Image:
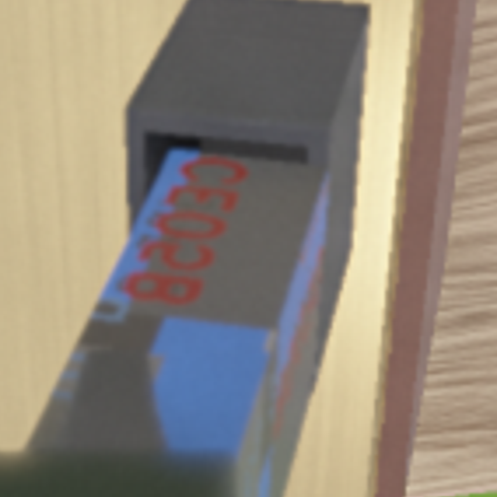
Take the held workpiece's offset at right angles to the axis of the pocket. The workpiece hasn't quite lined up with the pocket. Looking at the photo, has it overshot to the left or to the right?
It has overshot to the right.
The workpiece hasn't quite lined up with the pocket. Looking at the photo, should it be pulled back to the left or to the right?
It should be pulled back to the left.
